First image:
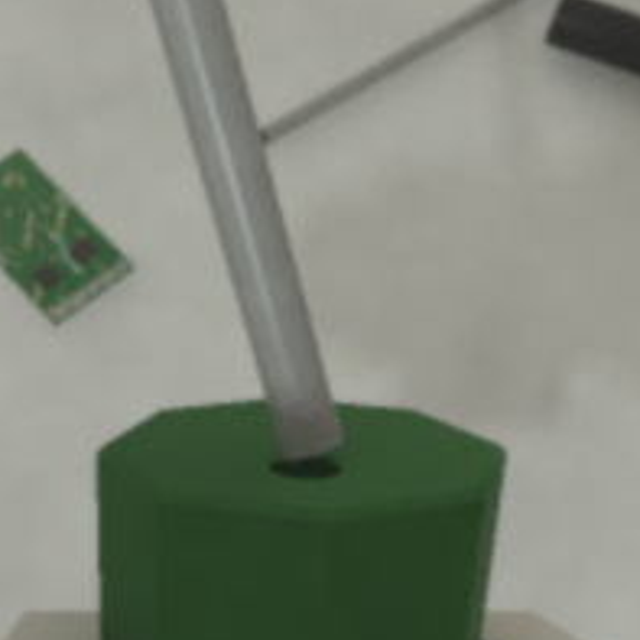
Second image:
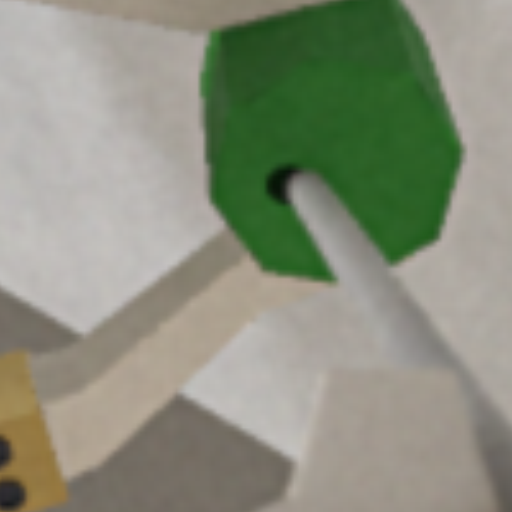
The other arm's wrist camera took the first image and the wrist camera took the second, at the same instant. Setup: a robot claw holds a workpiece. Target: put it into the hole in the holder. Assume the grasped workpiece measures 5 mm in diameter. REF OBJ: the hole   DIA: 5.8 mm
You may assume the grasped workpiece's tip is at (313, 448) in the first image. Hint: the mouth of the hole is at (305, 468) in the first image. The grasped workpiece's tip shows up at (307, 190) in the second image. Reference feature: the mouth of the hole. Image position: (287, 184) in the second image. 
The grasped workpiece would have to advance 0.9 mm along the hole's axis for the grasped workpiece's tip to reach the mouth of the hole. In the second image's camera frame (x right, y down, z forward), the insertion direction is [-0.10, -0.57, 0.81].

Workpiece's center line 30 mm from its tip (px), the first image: (201, 52)
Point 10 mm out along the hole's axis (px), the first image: (313, 339)
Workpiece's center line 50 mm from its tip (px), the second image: (349, 251)
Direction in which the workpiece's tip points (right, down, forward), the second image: [-0.12, -0.28, 0.95]
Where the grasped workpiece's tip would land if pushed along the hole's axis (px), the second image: (306, 187)
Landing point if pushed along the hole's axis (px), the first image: (312, 459)

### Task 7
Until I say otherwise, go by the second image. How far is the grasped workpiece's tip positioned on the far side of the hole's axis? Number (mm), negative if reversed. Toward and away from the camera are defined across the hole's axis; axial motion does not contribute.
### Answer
1

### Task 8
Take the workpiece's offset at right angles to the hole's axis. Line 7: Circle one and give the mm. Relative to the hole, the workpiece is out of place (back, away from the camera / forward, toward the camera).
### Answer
Back, away from the camera, 1 mm

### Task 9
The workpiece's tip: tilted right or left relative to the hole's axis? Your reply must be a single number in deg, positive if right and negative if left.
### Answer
-3.5

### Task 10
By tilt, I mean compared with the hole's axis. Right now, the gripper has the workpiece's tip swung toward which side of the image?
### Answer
Left

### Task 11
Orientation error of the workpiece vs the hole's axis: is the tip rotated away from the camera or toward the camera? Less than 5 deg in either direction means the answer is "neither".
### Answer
Away

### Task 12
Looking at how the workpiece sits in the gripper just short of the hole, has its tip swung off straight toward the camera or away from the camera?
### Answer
Its tip has swung 18.6° away from the camera.

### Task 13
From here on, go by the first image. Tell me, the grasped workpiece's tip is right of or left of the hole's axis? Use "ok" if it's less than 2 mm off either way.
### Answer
ok
